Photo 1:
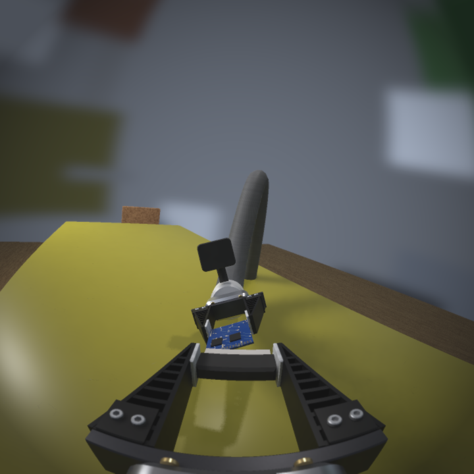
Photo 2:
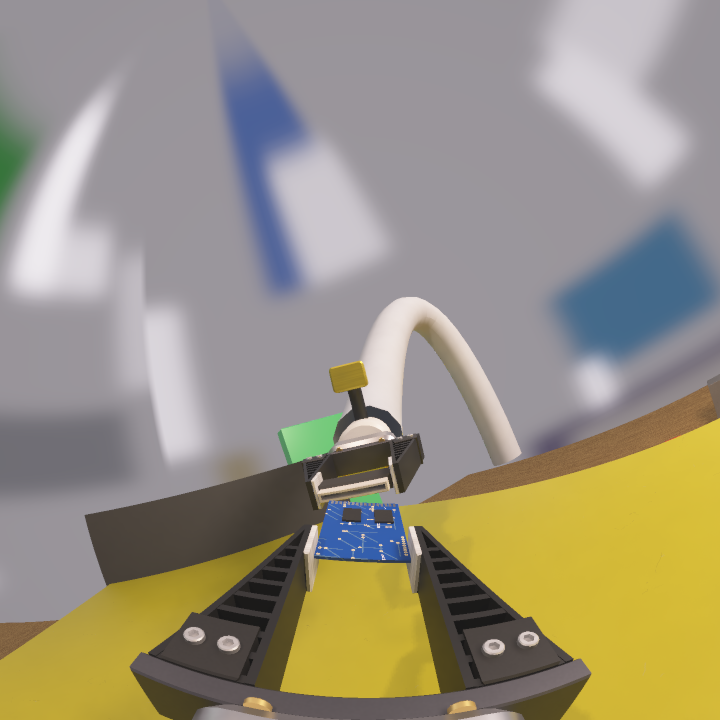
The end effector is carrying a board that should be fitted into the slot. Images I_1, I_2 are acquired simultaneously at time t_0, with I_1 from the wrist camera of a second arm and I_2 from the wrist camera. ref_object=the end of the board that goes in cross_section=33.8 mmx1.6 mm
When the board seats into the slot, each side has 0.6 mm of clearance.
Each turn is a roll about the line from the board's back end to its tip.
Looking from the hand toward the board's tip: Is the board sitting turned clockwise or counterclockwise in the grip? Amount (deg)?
clockwise, 2.5°
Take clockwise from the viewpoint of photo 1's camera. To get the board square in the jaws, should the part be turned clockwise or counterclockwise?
clockwise
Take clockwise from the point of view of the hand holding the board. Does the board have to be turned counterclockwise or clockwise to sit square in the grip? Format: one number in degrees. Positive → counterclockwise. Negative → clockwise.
2.5
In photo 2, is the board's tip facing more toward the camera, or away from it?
away
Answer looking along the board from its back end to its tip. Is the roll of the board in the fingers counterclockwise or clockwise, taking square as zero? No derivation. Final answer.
clockwise
